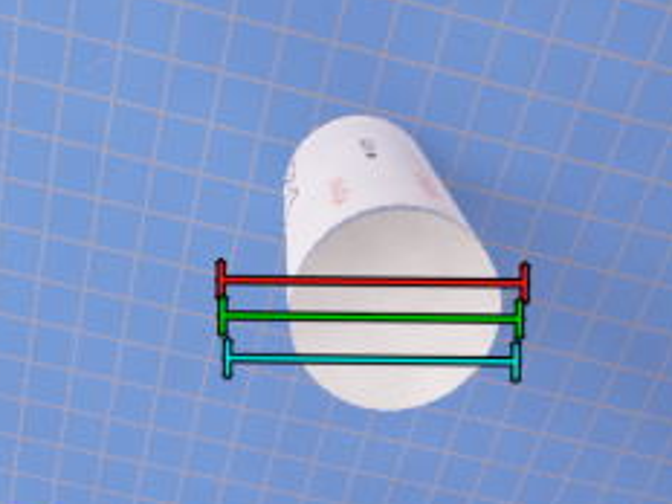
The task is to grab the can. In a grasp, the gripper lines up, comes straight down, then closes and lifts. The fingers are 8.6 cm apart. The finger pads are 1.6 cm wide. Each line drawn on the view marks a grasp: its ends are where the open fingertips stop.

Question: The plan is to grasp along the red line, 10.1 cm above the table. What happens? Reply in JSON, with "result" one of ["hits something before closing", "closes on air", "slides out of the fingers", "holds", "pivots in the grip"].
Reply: {"result": "holds"}
